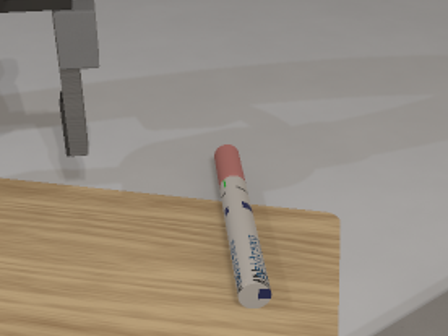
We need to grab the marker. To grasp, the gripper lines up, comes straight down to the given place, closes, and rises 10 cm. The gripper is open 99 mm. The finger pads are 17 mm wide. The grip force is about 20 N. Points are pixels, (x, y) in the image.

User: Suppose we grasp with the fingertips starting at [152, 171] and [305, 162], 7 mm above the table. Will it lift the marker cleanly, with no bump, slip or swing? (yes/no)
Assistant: yes
